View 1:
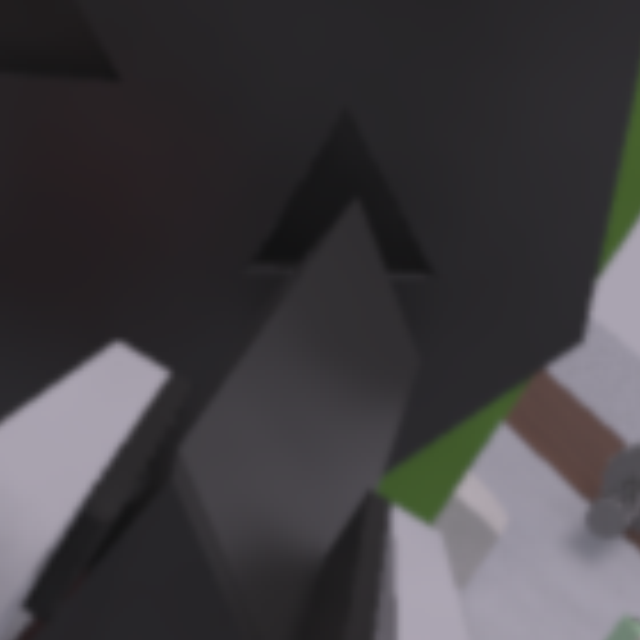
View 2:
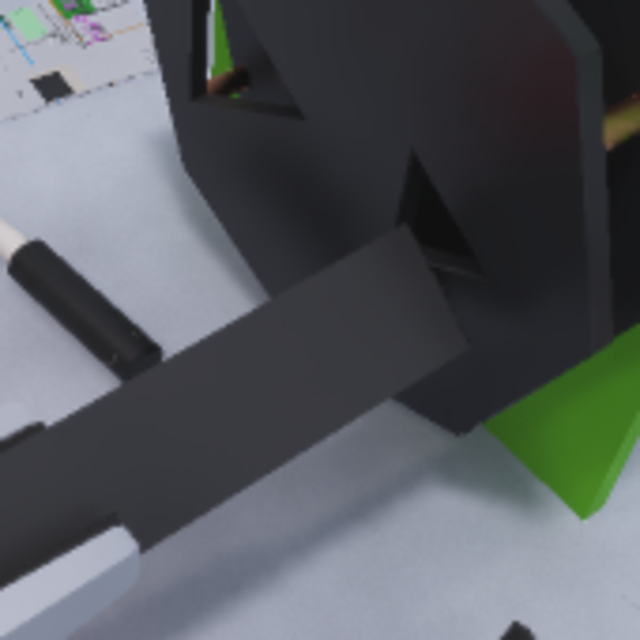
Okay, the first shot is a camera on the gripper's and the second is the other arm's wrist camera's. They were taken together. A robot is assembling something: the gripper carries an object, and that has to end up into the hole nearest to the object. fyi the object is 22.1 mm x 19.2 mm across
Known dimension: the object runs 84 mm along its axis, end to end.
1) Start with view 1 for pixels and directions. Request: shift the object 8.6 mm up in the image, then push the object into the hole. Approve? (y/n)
No. Swing the object's back end 5° right and 3° up in the image, pivoting on its tip. Turn it 8° counterclockwise, as seen from its back end. Then make that move, and slide it straight in.
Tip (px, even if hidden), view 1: (342, 294)
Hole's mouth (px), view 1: (342, 220)
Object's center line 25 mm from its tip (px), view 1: (305, 356)
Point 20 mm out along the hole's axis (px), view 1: (330, 250)
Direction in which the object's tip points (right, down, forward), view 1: [0.05, -0.32, 0.95]
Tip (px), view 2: (423, 286)
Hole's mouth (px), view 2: (429, 228)
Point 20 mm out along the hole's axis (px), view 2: (333, 281)
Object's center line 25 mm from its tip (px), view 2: (298, 361)
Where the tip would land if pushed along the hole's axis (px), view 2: (441, 276)
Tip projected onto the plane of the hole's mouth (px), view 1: (344, 287)

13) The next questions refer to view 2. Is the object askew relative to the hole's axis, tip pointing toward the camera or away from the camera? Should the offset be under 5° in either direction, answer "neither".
Toward

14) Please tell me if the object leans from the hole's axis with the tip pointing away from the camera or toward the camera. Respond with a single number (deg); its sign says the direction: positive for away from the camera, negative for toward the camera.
-6
